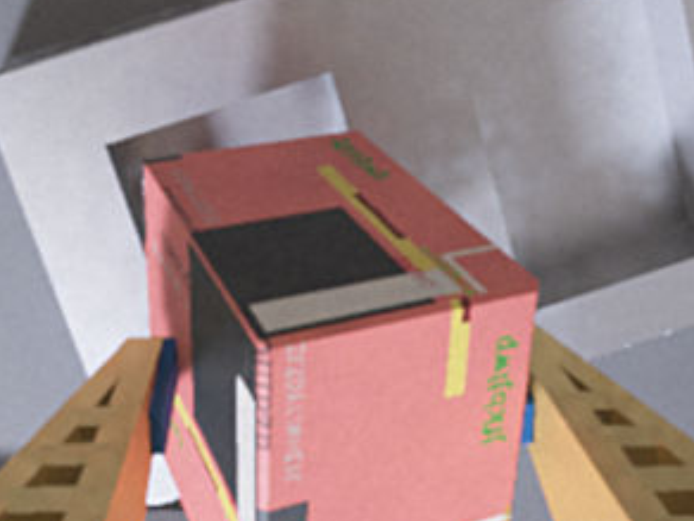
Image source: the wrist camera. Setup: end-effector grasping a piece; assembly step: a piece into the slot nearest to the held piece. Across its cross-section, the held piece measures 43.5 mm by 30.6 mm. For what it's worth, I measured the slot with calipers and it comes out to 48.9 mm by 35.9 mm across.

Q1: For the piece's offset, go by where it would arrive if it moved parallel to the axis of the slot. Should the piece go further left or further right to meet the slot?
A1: right
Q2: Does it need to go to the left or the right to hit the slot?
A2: right
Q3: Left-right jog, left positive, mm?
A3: -3.0 mm
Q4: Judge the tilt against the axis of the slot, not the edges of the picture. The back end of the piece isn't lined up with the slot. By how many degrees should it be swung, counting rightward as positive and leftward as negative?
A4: -13°
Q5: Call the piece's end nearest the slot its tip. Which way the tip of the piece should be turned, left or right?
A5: It should be turned to the right.
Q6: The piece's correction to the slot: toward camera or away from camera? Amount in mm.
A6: Away from camera, 1.8 mm.
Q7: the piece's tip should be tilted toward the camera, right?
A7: no
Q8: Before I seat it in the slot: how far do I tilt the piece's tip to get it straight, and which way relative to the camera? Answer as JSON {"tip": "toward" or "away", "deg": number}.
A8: {"tip": "away", "deg": 12}
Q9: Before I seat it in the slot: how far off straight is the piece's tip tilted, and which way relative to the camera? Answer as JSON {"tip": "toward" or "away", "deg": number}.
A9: {"tip": "toward", "deg": 12}
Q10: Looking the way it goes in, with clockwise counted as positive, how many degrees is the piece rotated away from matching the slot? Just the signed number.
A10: +15
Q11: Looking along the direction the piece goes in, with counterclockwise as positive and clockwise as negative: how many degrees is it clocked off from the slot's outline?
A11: -15°
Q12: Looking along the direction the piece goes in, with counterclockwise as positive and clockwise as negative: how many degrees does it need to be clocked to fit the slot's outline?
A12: 15°
